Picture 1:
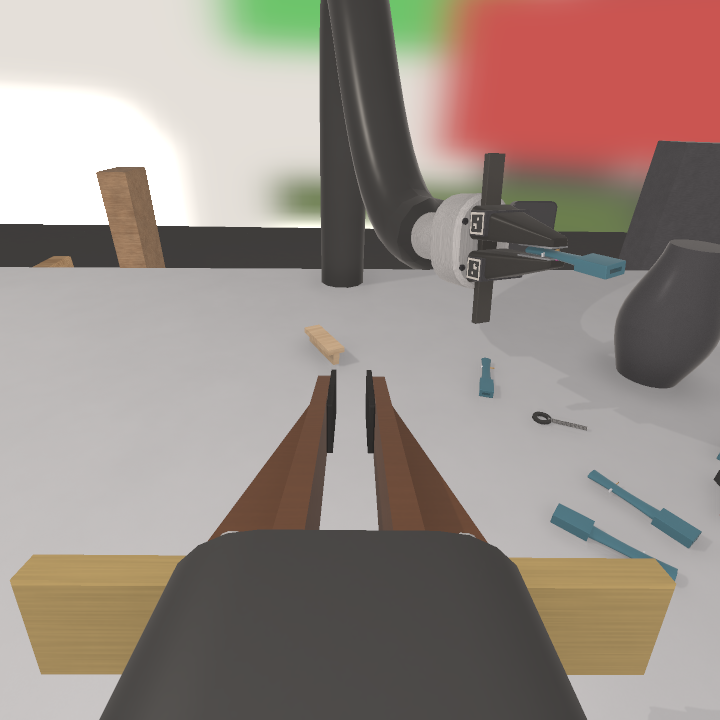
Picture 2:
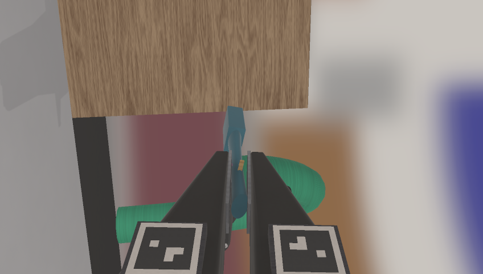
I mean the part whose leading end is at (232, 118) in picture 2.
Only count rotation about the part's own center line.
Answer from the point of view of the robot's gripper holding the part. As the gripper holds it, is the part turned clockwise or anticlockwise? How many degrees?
10 degrees clockwise
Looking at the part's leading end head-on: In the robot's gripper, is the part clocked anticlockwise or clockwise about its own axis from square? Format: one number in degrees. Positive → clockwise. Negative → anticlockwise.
-10
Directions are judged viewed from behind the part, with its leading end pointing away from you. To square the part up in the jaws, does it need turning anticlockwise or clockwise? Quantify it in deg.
10 degrees anticlockwise
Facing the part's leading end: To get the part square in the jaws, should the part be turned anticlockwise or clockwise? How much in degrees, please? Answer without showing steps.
10 degrees clockwise
